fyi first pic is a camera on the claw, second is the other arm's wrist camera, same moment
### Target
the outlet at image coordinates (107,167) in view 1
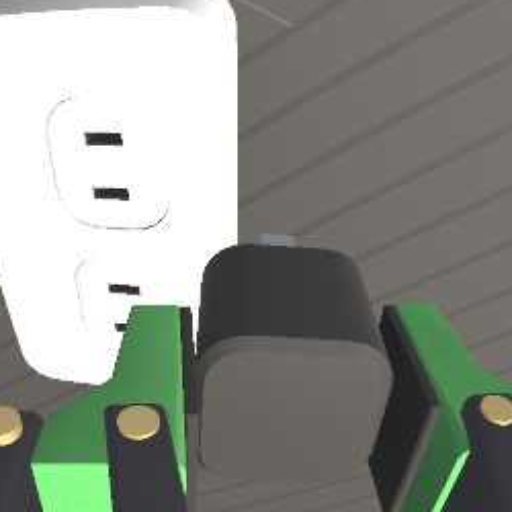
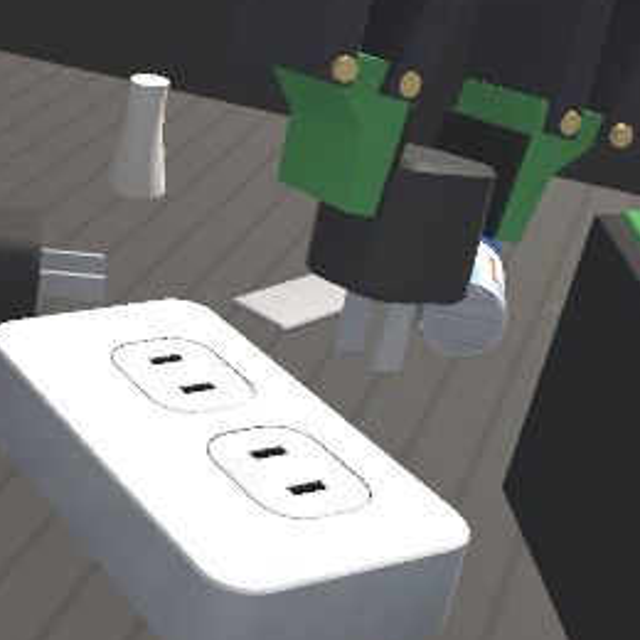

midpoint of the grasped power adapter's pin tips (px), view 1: (273,265)
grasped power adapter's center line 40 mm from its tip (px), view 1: (287,401)
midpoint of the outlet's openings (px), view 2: (181,373)
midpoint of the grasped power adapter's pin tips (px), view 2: (365,362)
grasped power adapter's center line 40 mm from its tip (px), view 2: (408,176)
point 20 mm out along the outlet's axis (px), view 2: (195,289)
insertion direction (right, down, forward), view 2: [-0.07, 0.89, 0.46]
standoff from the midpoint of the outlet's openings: 6.2 mm
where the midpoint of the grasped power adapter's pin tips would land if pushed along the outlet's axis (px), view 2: (359,387)
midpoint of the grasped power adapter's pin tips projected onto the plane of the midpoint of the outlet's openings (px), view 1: (276,247)
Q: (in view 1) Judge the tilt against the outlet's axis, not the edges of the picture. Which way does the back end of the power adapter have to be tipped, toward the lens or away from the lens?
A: Away from the lens
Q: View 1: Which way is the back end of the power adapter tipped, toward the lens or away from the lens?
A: Toward the lens
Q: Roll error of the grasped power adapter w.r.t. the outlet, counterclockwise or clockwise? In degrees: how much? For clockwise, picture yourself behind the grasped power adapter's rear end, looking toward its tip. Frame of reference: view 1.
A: clockwise, 2 degrees
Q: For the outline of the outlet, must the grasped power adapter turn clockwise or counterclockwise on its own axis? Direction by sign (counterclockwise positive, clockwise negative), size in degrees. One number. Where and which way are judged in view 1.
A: +2
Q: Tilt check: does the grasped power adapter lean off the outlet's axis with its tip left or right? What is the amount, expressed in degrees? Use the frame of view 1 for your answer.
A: left, 5 degrees
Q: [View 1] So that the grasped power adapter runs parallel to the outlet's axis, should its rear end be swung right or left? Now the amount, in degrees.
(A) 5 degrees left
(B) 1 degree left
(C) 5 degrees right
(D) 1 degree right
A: A
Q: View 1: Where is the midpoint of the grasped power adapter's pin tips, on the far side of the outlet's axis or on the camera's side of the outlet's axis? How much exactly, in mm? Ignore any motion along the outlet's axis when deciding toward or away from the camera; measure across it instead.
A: far side, 4.5 mm
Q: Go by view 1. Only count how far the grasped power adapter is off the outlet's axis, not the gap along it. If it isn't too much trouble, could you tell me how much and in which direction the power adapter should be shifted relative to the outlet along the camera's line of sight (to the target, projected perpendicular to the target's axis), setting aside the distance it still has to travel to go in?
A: 4.5 mm toward the camera
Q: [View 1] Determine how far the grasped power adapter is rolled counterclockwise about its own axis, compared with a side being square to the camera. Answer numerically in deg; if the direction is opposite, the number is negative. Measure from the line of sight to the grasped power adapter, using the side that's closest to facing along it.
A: -11
